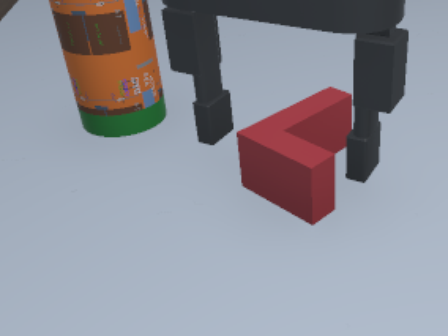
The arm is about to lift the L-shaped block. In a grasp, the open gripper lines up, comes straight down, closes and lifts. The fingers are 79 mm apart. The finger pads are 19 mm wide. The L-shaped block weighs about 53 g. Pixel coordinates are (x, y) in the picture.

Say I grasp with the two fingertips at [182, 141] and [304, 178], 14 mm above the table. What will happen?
A finger hits the L-shaped block on the way in.
